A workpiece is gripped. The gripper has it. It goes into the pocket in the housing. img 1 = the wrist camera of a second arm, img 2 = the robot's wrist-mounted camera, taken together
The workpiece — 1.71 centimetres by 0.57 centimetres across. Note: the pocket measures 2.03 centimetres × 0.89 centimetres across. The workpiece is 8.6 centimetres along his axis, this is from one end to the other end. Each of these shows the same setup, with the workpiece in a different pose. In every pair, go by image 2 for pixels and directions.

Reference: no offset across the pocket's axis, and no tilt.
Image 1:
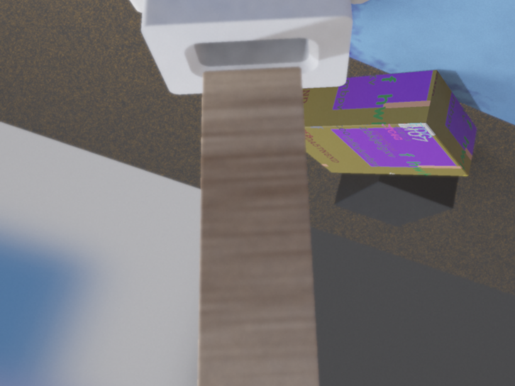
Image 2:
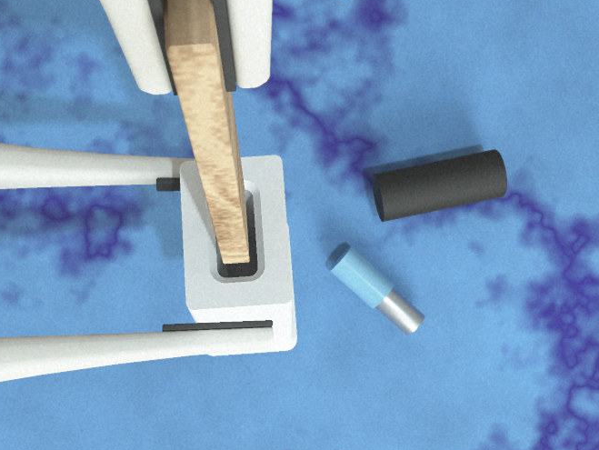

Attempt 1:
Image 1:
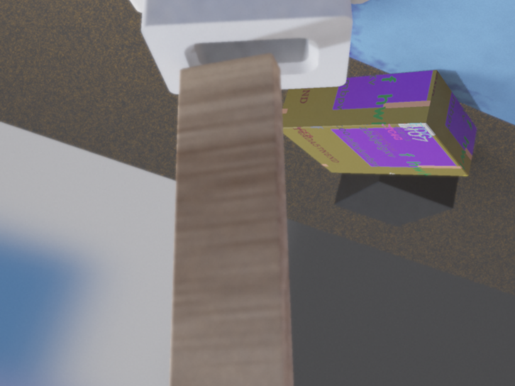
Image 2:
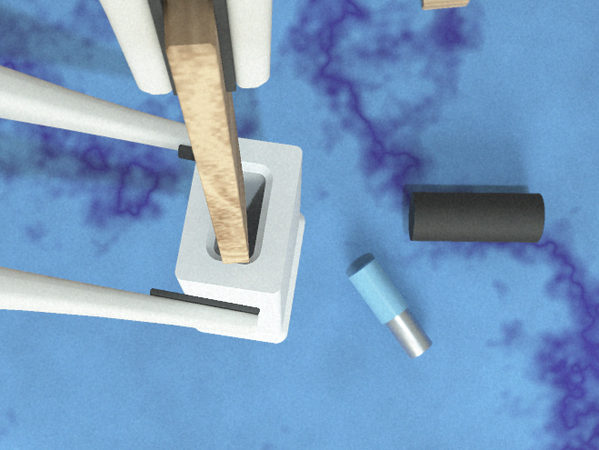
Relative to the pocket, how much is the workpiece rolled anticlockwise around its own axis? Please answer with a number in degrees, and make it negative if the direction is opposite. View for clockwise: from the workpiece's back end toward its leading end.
13
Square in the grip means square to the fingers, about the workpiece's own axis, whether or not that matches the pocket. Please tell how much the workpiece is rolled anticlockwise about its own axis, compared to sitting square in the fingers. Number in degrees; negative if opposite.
0

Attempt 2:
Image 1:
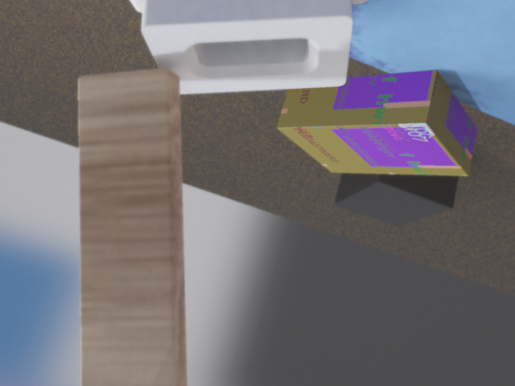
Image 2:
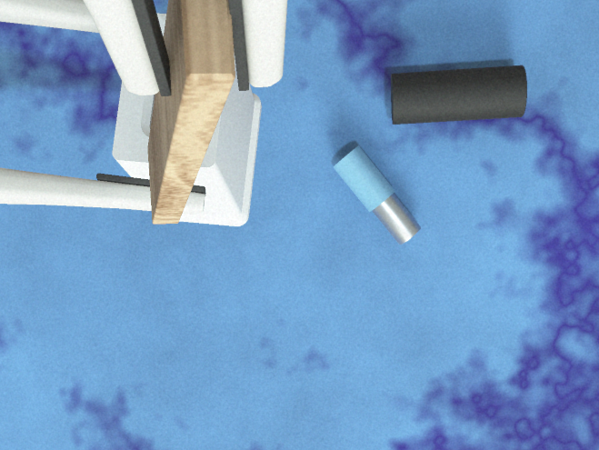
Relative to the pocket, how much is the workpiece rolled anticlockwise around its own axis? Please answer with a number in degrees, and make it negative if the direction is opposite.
11
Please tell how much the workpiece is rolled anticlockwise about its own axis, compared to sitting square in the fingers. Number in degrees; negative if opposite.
0

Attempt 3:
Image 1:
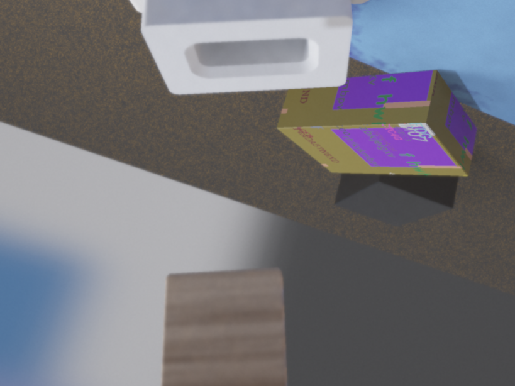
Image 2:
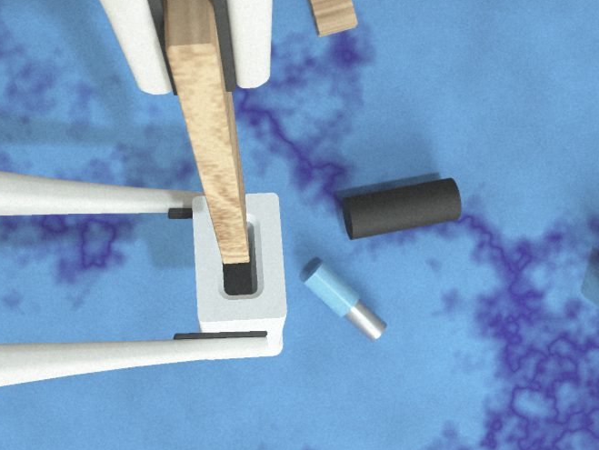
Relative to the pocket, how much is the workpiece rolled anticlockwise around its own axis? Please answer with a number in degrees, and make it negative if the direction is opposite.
0
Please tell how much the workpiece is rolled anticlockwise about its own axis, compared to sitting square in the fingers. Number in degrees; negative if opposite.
0

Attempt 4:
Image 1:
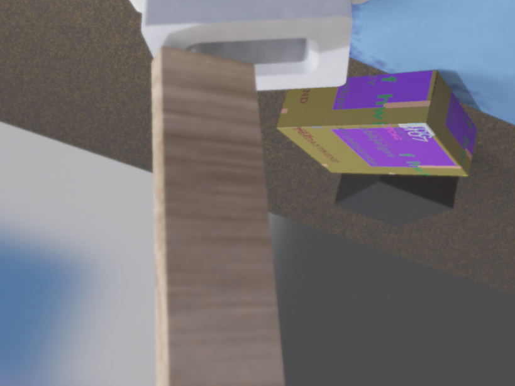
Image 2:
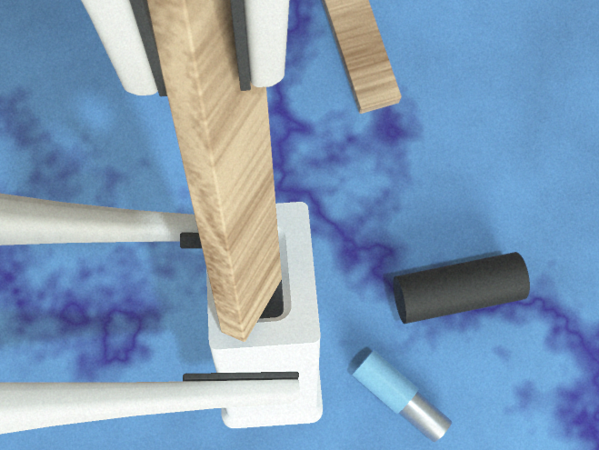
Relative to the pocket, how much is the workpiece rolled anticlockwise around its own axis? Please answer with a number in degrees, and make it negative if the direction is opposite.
-30
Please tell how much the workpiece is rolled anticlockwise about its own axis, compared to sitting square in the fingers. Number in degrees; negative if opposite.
-30
